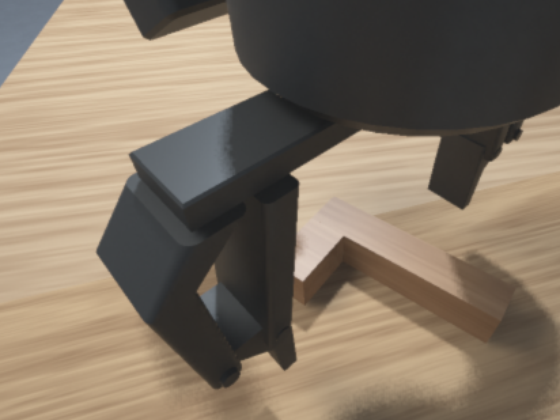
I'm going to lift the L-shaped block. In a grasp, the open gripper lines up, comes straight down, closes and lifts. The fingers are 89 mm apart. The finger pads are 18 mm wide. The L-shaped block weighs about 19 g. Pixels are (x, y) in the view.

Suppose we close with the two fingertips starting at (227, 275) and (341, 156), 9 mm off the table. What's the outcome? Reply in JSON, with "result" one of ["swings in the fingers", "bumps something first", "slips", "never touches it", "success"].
{"result": "never touches it"}
